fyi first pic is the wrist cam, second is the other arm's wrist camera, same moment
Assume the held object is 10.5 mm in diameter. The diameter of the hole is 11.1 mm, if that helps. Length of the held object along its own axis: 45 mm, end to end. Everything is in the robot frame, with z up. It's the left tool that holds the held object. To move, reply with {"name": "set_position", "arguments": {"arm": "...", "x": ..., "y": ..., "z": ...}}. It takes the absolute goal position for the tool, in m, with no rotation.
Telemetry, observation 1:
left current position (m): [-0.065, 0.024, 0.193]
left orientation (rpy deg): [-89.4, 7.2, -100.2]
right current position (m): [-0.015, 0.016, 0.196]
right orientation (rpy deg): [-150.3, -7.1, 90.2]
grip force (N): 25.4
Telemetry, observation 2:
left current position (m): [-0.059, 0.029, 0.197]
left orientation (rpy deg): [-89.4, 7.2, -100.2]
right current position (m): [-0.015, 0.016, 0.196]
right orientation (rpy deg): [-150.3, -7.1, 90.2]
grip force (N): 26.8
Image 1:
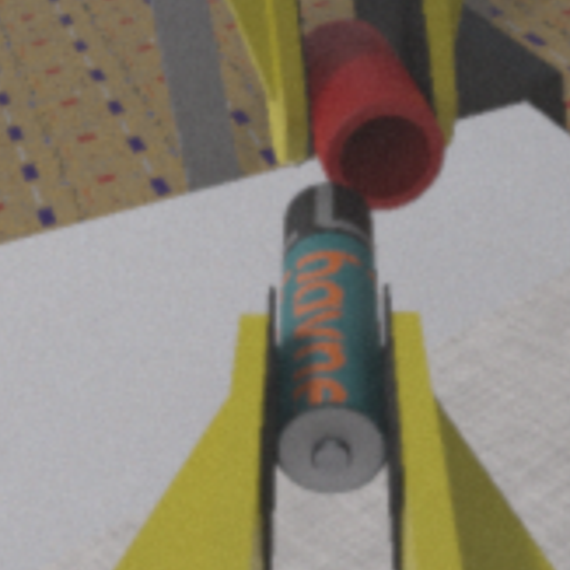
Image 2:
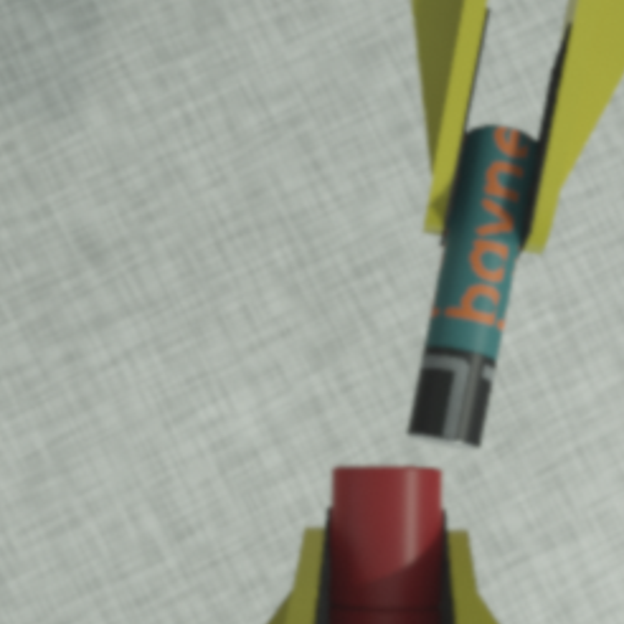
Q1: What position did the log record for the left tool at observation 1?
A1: [-0.065, 0.024, 0.193]
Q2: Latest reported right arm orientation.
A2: [-150.3, -7.1, 90.2]
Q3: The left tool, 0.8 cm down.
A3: {"name": "set_position", "arguments": {"arm": "left", "x": -0.059, "y": 0.029, "z": 0.189}}
